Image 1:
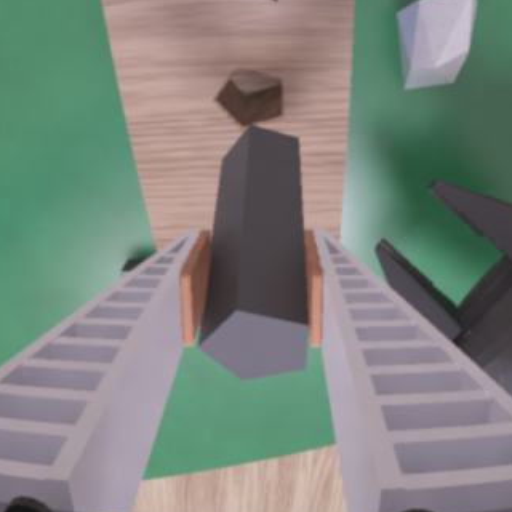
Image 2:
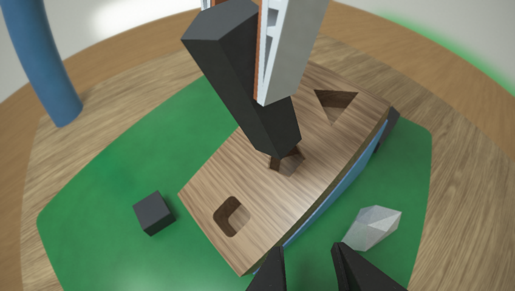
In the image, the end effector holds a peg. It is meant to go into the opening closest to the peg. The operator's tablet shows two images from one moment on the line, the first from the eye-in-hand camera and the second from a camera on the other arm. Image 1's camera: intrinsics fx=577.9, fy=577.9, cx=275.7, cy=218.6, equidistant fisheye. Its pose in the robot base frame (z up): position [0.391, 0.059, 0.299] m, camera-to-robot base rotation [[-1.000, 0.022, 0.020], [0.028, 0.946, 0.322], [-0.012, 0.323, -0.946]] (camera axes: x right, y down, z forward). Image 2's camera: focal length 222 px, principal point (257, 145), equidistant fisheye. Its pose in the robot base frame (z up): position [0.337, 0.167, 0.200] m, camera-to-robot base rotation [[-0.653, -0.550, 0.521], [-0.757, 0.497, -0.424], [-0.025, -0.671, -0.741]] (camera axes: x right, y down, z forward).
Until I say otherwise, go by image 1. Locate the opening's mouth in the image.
(251, 99)
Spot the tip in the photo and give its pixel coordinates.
(264, 158)
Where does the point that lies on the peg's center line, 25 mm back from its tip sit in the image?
(262, 204)
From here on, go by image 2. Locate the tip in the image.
(277, 137)
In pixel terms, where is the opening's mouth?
(285, 157)
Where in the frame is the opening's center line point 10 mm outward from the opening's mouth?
(282, 152)
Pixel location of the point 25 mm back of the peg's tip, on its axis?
(266, 113)
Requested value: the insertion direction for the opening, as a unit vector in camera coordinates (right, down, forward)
[0.35, 0.40, 0.85]
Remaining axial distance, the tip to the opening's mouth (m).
0.0396 m
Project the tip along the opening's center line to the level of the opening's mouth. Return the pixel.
(291, 161)
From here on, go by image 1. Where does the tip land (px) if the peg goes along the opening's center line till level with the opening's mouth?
(265, 96)
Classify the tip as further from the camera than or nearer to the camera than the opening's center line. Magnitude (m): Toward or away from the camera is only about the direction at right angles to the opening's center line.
0.0015 m nearer
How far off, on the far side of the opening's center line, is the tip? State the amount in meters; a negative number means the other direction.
-0.0015
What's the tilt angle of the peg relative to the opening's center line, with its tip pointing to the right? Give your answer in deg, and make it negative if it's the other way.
0
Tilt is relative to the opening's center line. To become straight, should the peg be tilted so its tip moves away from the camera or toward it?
It should be tilted so its tip moves toward the camera.
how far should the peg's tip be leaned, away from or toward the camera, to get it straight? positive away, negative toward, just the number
-4°
